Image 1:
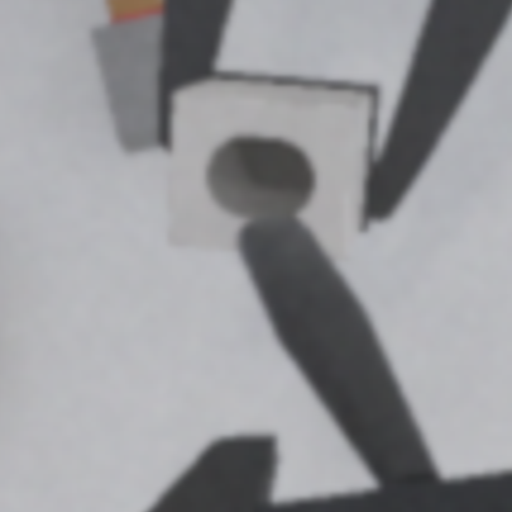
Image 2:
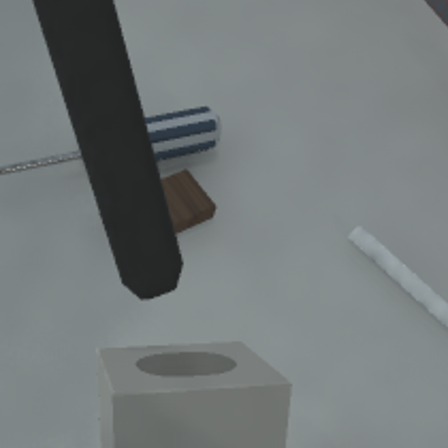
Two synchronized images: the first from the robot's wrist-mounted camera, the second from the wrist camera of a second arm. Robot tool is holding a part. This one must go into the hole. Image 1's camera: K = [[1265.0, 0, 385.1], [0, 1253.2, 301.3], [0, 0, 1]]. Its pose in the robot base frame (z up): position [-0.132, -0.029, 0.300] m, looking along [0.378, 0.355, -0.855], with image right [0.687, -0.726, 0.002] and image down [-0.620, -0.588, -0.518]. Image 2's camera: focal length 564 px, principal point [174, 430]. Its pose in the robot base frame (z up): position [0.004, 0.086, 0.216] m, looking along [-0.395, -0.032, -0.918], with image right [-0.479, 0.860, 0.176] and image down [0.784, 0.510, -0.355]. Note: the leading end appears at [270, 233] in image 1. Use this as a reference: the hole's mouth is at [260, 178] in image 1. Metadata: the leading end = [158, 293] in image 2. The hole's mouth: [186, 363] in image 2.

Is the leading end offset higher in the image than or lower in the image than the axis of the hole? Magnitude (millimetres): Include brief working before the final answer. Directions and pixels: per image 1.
Leading end at [270, 233], hole at [260, 178]
Gap along the axis ≈ 12.1 mm
Pushed straight in, it lands at [280, 221]
Its miss has a component of 42.6 px down in the image
Scale that way ≈ 5.59 px/mm
Offset = 42.6 / 5.59 = 7.6 mm
Final answer: lower, 7.6 mm
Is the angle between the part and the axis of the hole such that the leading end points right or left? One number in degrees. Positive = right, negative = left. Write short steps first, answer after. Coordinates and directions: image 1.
Leading end at [270, 233]
50 mm back along its center line: [321, 324]
If it were straight, that would be at [213, 306]
The difference has a component of 105.7 px right
At about 7.67 px/mm, that's 105.7 / 7.67 = 13.8 mm
Its rear end leans asin(13.8 / 50) = 16° that way, so its leading end points left
Final answer: -16
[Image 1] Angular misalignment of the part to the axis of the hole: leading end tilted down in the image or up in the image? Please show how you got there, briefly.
Leading end at [270, 233]
50 mm back along its center line: [321, 324]
If it were straight, that would be at [213, 306]
The difference has a component of 20.4 px down in the image
At about 7.41 px/mm, that's 20.4 / 7.41 = 2.8 mm
Its rear end leans asin(2.8 / 50) = 3° that way, so its leading end points up in the image
Final answer: up
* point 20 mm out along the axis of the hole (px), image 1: [241, 196]
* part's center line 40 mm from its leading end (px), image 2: [89, 56]
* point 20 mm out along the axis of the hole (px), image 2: [188, 255]
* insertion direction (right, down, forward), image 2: [-0.01, 0.91, 0.41]
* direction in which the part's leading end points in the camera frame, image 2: [0.27, 0.86, 0.42]
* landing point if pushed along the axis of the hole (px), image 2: [158, 353]
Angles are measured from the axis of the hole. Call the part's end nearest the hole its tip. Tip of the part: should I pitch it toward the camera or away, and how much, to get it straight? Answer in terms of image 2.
Toward, 2°
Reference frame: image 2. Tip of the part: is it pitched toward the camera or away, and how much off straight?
Away, 2°
